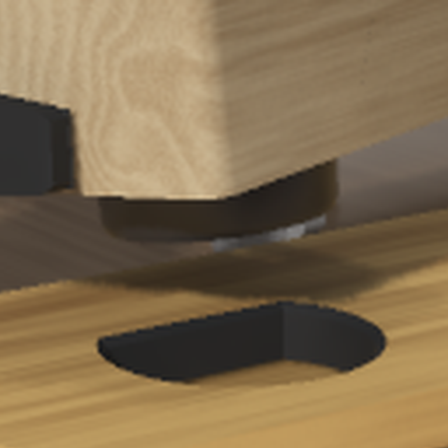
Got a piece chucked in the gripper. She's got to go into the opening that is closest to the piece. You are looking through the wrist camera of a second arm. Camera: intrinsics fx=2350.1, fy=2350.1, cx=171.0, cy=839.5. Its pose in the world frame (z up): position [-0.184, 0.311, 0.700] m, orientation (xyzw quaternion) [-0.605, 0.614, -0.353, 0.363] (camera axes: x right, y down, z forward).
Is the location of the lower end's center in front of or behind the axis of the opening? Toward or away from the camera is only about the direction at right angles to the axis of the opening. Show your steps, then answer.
Lower end at (219, 215), opening at (241, 340)
Gap along the axis ≈ 11.4 mm
Pushed straight in, it lands at (220, 318)
Its miss has a component of 23.0 px away from the viewer
Scale that way ≈ 2.72 px/mm
Offset = 23.0 / 2.72 = 8.5 mm
So: Behind
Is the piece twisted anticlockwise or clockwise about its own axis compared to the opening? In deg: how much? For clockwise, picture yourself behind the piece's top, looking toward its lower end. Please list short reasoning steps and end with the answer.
Across its lower end, its midline runs from (149, 212) to (292, 219)
Matched to the opening, that would run from (171, 206) to (269, 226)
So it's rolled about 19° anticlockwise
So: Anticlockwise, 19°
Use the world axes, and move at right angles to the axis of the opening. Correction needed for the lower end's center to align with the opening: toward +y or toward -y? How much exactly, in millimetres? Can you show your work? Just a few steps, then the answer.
Move to the right ≈ 2.3 mm, along [-0.02, -1.00, 0.00]
Move away from the viewer ≈ -8.4 mm, along [1.00, -0.02, 0.00]
y: 2.3 × -1.0 + -8.4 × -0.02 = -2.1 mm
So: -y, 2.1 mm
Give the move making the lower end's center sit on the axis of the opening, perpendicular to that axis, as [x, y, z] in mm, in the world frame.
[-8.5, -2.1, 0.0]
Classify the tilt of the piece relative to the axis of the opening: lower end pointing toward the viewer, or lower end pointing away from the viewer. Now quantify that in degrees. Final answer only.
Toward, 3°
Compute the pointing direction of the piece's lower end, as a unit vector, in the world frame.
[-0.05, -0.09, -0.99]
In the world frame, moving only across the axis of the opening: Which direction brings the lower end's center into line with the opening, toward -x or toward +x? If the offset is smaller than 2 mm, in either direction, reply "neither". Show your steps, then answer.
Move to the right ≈ 2.3 mm, along [-0.02, -1.00, 0.00]
Move away from the viewer ≈ -8.4 mm, along [1.00, -0.02, 0.00]
x: 2.3 × -0.02 + -8.4 × 1.0 = -8.4 mm
So: -x
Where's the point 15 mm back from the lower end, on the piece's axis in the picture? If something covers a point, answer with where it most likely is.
(204, 72)
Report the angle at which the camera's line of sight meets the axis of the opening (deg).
73°
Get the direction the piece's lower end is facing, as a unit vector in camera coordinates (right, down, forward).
[0.11, 0.89, 0.44]
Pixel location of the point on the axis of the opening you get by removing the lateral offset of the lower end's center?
(241, 235)
